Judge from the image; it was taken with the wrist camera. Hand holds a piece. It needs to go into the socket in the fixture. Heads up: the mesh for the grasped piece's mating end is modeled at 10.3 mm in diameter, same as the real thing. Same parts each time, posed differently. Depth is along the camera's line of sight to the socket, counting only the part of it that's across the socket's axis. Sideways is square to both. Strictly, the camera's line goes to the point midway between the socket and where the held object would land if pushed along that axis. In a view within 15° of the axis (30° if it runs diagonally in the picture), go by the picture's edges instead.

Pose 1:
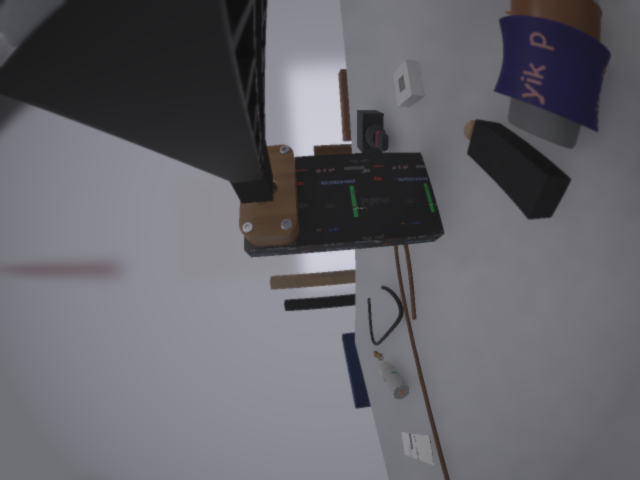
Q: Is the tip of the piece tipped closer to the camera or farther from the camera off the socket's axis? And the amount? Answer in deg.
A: Farther, 4°
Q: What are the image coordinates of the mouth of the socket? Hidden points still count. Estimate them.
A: (268, 187)
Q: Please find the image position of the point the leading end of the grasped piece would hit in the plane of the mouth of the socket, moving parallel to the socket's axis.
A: (260, 198)

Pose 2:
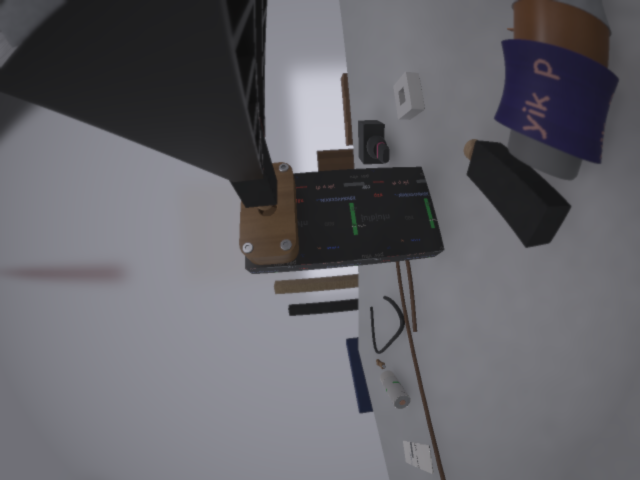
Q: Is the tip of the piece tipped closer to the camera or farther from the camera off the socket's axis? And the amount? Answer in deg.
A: 0°
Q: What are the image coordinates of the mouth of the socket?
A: (267, 207)
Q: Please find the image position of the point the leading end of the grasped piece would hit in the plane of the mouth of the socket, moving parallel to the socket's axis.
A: (267, 207)

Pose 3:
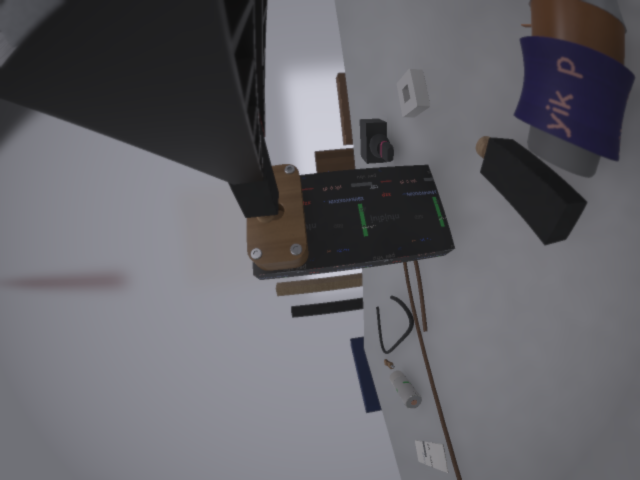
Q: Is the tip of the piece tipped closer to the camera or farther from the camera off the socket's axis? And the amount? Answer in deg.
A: Closer, 10°
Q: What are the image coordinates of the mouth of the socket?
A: (274, 210)
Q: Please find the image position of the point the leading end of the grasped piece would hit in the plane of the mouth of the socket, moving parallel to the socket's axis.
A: (268, 218)

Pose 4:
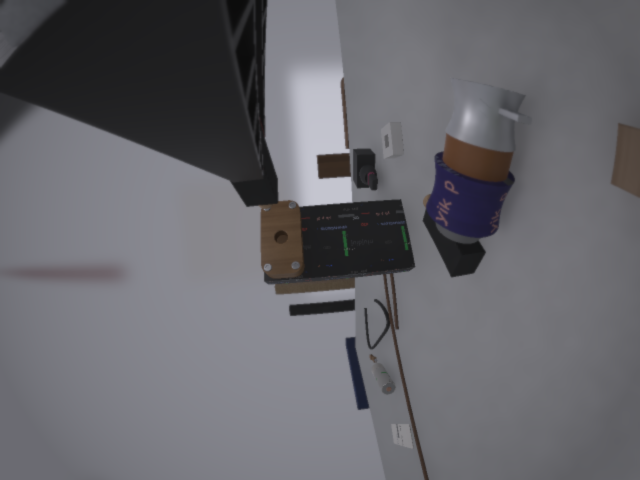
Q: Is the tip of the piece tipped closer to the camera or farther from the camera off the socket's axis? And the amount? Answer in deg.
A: Farther, 1°
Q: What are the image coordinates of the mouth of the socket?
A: (281, 236)
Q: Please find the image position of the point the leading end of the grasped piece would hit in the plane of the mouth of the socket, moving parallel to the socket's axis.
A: (282, 237)

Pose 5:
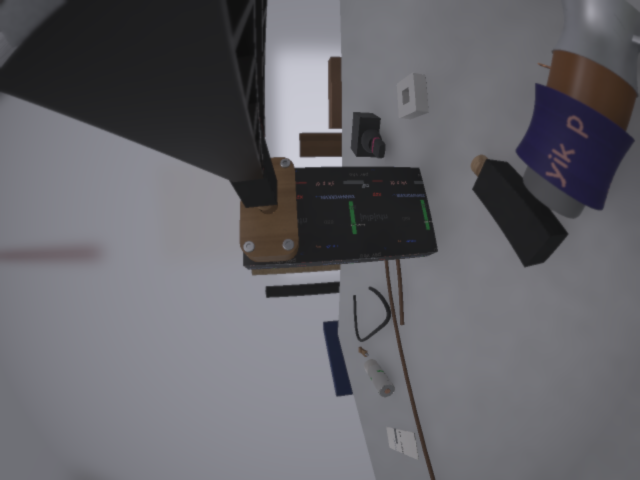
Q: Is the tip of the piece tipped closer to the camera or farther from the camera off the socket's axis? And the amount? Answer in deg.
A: Closer, 6°
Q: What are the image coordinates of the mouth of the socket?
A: (268, 204)
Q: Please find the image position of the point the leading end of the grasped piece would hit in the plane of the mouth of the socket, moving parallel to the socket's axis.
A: (265, 203)

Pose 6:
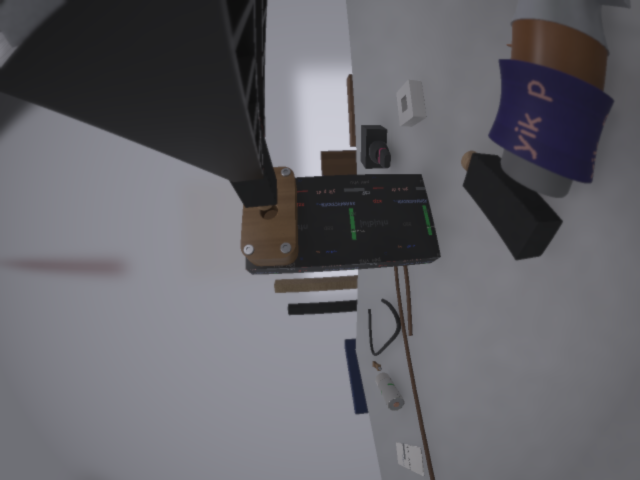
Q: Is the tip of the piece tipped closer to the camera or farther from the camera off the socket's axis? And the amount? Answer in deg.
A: 0°
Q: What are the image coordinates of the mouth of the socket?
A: (268, 210)
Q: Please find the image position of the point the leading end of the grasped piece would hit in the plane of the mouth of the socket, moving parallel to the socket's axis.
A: (268, 210)
